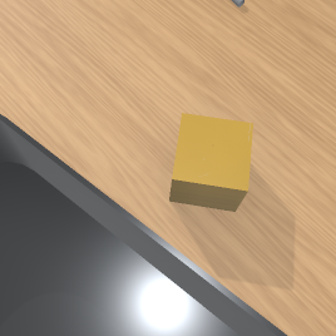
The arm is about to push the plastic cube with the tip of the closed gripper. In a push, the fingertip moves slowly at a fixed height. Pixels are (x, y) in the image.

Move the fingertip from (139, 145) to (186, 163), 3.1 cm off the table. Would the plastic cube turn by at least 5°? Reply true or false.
true
